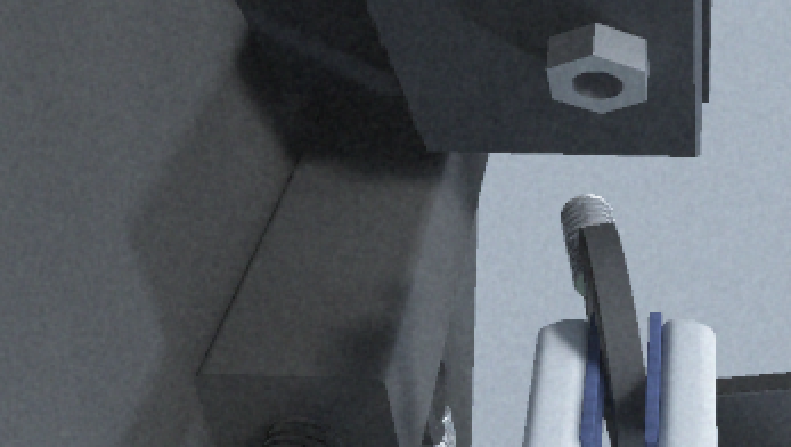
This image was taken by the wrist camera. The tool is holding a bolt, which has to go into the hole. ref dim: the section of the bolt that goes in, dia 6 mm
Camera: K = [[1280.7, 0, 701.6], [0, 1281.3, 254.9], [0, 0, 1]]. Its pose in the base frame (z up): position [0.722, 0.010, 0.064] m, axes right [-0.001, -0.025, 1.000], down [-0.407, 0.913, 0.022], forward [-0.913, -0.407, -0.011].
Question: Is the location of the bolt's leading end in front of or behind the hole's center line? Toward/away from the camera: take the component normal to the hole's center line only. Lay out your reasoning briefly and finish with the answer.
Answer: Tip at x=585, y=211, hole at x=597, y=85
Gap along the axis ≈ 19.2 mm
Pushed straight in, it lands at x=595, y=67
Its miss has a component of 18.0 px toward the viewer
Scale that way ≈ 4.4 px/mm
Offset = 18.0 / 4.4 = 4.1 mm
Final answer: In front

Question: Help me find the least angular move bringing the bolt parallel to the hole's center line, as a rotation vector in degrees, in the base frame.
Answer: [-14, 0, 19]

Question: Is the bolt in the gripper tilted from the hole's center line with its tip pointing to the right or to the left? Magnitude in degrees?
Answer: Left, 11 deg

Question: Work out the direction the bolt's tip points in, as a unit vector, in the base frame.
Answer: [-0.32, -0.92, -0.23]

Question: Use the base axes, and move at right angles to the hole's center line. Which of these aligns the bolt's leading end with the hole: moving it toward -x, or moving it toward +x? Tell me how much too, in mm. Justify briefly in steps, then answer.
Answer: Move to the right ≈ 0.4 mm, along [-0.11, 0.00, 0.99]
Move away from the viewer ≈ 4.1 mm, along [-0.99, 0.00, -0.11]
x: 0.4 × -0.11 + 4.1 × -0.99 = -4.1 mm
Final answer: -x, 4.1 mm

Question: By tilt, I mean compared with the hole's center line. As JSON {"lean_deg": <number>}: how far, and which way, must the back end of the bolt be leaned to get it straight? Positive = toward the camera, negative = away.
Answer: {"lean_deg": -20}

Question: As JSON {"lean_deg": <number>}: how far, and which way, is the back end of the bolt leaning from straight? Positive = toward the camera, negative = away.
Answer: {"lean_deg": 20}
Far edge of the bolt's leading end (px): x=586, y=229
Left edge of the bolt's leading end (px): x=560, y=213
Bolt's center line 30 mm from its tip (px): x=631, y=424
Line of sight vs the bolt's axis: 45 deg
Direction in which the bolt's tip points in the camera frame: [-0.21, -0.71, 0.67]
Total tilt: 23 deg
